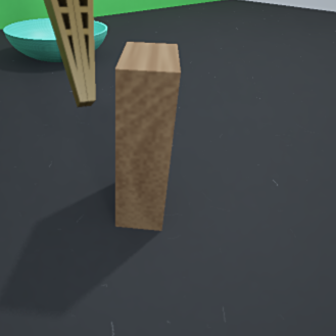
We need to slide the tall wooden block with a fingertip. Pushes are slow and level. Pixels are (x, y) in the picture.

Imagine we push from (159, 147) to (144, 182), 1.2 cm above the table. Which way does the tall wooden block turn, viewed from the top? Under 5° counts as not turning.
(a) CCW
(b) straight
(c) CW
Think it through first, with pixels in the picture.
In the picture, it goes mostly down.
The center of mass is at (145, 139). Projected to the push's height, it's at (142, 189).
The push's line passes through the center of mass.
Pushing down, through the center of mass, slides it with almost no turn.
Answer: b
